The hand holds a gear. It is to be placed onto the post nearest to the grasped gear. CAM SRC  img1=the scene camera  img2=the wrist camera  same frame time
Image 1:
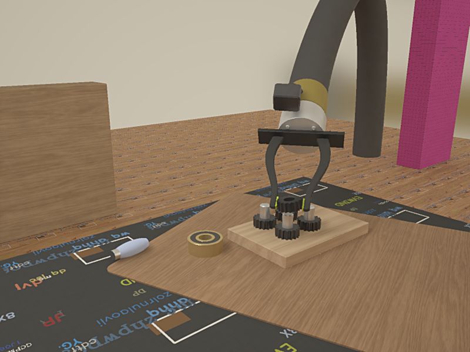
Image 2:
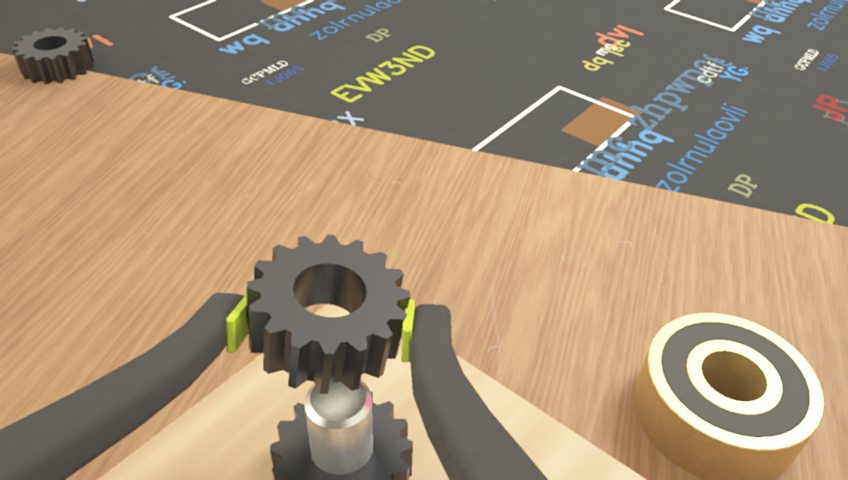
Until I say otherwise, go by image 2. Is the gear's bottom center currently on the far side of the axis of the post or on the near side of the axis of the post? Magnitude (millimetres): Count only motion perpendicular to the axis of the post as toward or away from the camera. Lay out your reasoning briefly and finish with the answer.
Image 2: bottom at [325, 329], post at [338, 397]
Image 1: bottom at [290, 208], post at [287, 213]
Let g be the gap along the axis, d the offset away from image 2's camera, and s the offset to the right in image 2
s ≈ -1.4 mm
In image 2 it looks 12.6 mm out along the axis: 0.59 g + 0.81 d + 0.01 s = 12.6
In image 1 it looks 5.6 mm out along the axis: 0.93 g - 0.36 d - 0.04 s = 5.6
Solving: g = 9.4 mm, d = 8.8 mm
So: 8.8 mm to the far side
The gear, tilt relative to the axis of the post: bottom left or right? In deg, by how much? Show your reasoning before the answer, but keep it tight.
Bottom at [325, 329]
10 mm back along its center line: [329, 293]
If it were straight, that would be at [321, 293]
The difference has a component of 7.9 px right
At about 5.64 px/mm, that's 7.9 / 5.64 = 1.4 mm
Its back end leans asin(1.4 / 10) = 8° that way, so its bottom points left
So: 8° left
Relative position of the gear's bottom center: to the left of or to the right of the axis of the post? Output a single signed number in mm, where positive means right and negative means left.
-1.4
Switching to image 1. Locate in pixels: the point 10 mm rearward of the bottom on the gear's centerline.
[289, 200]
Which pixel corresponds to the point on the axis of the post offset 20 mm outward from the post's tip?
[288, 197]
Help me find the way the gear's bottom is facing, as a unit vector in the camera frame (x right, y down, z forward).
[0.14, 0.95, 0.26]
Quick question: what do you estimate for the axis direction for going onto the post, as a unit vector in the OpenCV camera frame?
[0.00, 0.96, 0.29]
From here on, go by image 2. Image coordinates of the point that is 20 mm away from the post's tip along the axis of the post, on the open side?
[332, 326]
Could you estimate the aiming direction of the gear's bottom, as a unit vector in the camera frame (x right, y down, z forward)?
[-0.17, 0.73, 0.66]
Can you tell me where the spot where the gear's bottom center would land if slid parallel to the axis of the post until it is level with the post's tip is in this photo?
[327, 361]
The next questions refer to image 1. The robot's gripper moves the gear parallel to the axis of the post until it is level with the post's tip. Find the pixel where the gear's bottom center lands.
[289, 216]
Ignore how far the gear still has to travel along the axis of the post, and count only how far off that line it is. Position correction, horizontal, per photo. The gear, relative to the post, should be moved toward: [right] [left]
Left
